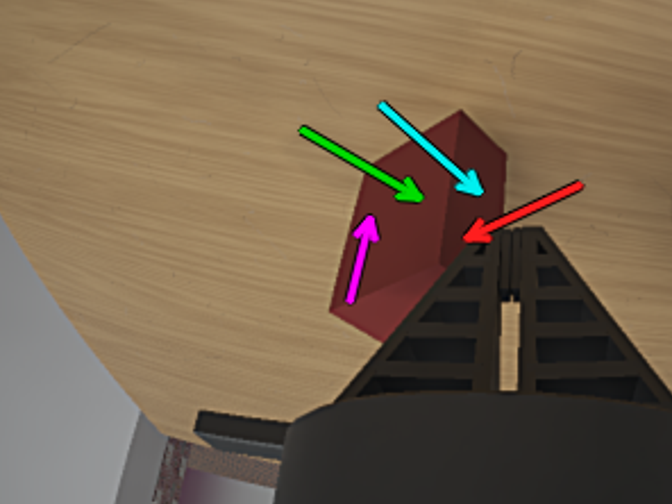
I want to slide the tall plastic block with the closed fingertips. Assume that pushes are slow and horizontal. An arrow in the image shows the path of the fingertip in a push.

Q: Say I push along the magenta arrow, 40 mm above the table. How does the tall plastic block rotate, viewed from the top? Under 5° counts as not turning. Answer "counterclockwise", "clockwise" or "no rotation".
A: clockwise
